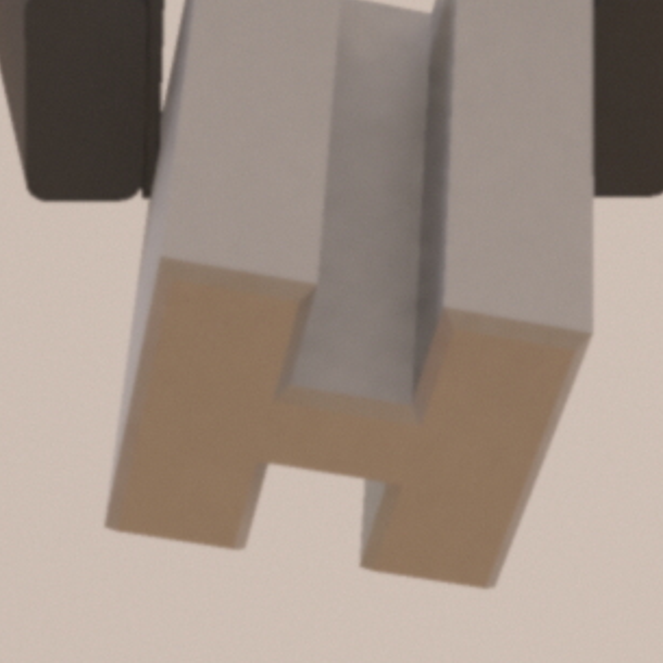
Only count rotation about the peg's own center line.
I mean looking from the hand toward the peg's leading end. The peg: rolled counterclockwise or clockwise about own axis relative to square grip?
Counterclockwise

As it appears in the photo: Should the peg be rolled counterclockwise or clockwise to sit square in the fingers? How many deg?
Counterclockwise, 6 degrees

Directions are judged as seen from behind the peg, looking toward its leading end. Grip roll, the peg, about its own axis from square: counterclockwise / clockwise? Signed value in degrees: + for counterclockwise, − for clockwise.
+6
